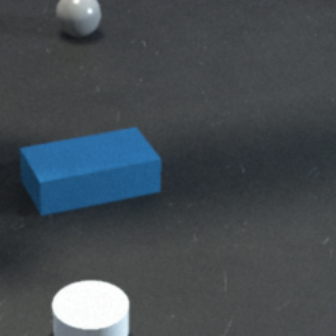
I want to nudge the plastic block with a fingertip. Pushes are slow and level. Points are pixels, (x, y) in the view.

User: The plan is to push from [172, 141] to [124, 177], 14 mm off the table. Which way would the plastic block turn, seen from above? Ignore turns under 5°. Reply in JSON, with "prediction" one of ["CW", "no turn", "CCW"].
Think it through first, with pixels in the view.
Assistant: In the view, it goes mostly left.
The center of mass is at [90, 170]. Projected to the push's height, it's at [90, 165].
The push's line passes below the center of mass.
Pushing left, below the center of mass, turns it clockwise.
Answer: {"prediction": "CW"}
